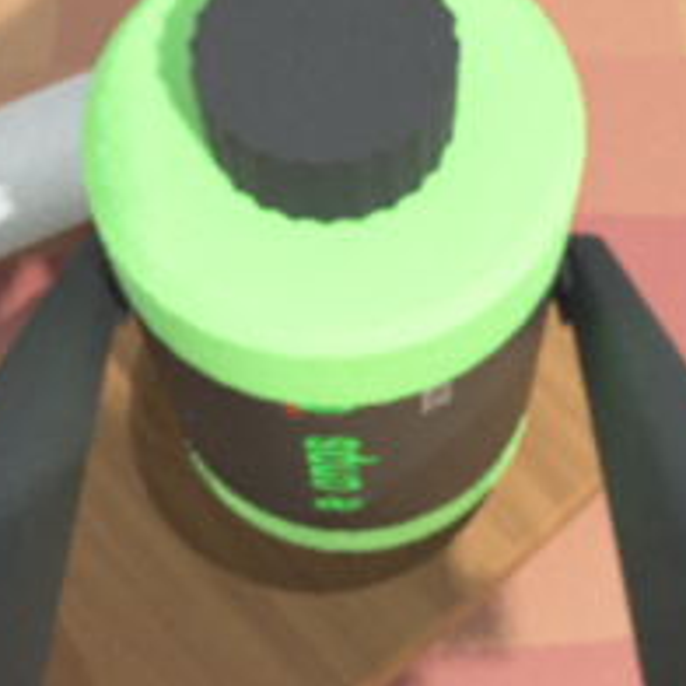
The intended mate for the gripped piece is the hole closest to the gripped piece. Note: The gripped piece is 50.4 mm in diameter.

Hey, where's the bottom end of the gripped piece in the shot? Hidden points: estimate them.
(352, 383)

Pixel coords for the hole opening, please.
(318, 405)

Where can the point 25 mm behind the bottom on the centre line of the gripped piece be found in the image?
(346, 315)

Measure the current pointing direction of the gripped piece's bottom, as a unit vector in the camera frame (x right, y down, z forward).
[0.03, 0.45, 0.89]

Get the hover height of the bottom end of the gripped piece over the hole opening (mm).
13.0

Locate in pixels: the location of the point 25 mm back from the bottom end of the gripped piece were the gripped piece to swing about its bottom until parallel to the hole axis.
(353, 320)

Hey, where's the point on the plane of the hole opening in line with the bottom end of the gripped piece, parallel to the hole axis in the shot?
(351, 410)

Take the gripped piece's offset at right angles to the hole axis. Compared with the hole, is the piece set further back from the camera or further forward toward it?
Further forward

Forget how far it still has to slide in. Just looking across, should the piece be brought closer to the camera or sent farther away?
farther away

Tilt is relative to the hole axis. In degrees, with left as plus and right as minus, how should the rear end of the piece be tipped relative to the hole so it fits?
-2°

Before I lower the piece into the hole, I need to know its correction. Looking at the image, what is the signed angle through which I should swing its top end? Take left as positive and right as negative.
-2°

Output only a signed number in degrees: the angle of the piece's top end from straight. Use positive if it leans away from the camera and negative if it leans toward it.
2

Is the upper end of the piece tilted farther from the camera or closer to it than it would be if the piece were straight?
farther

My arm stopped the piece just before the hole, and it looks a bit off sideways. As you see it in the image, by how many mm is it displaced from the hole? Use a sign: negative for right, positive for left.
-5.1 mm

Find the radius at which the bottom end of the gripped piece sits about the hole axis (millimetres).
5.2
